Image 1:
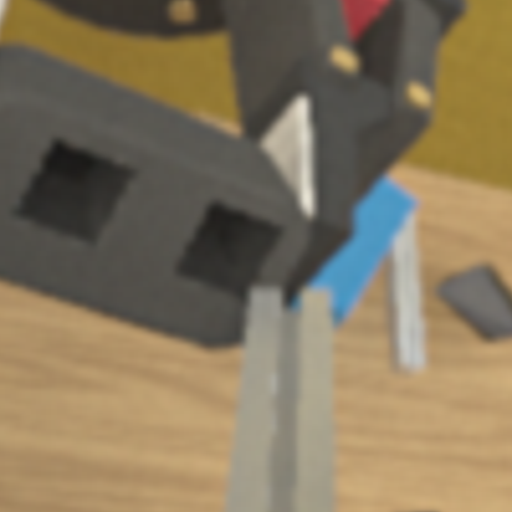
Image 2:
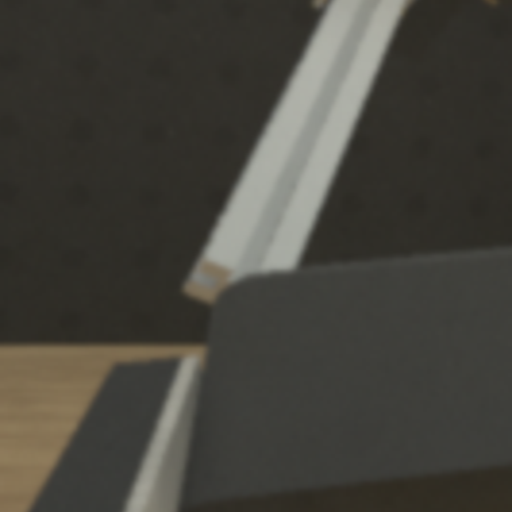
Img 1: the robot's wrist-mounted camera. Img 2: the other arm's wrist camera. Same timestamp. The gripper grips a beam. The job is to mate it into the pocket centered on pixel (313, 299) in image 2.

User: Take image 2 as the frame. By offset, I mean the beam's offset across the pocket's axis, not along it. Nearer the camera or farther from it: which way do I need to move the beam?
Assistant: Nearer the camera.
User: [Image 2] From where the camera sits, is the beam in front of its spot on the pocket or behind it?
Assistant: behind
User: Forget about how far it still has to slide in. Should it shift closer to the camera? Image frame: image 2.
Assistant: Yes
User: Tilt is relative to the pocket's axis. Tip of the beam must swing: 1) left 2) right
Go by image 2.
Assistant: 2
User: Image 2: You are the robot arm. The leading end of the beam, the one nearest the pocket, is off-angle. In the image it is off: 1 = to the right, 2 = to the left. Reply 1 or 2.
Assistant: 2
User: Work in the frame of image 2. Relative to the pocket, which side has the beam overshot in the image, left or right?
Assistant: Left
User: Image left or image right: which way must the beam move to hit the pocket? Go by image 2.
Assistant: Image right
